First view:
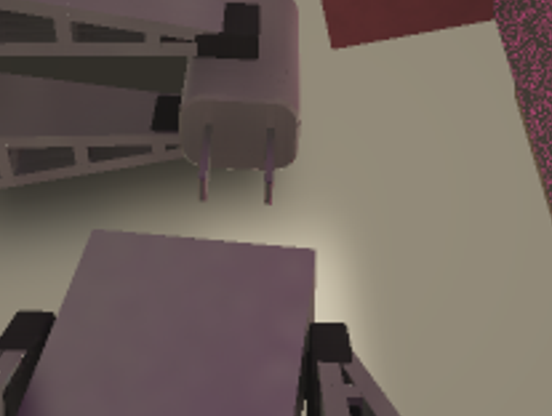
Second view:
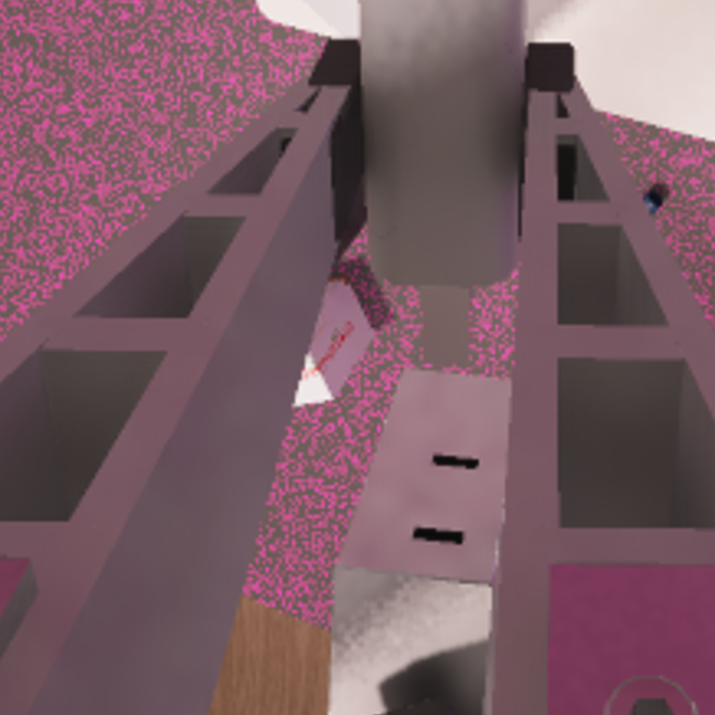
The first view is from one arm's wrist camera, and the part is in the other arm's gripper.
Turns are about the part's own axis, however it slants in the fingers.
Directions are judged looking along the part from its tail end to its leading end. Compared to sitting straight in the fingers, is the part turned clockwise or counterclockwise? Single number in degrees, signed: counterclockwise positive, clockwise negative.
0
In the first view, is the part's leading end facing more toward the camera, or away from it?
Toward
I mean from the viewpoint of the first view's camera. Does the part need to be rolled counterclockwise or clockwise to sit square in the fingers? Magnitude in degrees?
0°
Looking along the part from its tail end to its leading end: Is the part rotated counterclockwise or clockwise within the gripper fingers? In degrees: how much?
0°
